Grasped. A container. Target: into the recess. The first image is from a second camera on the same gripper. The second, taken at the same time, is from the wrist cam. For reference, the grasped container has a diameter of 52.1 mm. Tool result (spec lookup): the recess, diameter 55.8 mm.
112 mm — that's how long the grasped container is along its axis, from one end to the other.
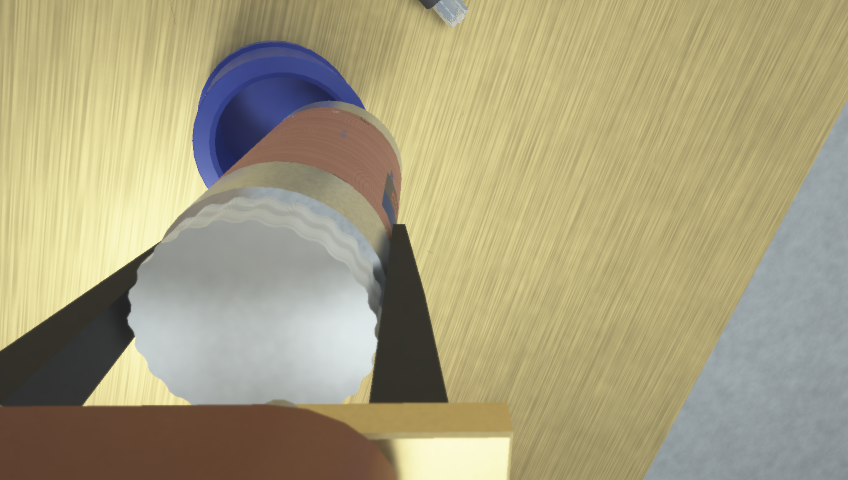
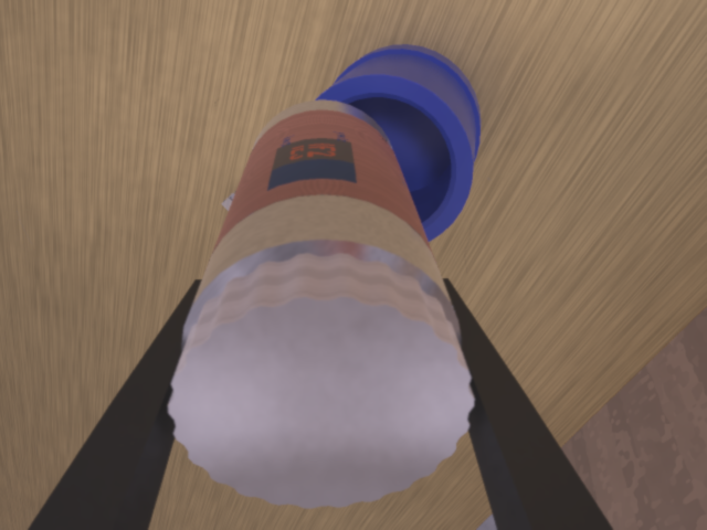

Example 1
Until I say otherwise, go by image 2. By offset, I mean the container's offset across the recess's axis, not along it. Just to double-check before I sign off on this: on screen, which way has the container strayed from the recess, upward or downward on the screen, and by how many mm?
Upward, 5 mm

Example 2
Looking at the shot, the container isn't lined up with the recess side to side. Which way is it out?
Left

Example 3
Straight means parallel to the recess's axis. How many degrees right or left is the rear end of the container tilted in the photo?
16° right.

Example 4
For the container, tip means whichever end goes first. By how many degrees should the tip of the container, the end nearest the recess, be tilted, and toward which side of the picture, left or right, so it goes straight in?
16° to the right

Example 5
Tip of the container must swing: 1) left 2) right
2
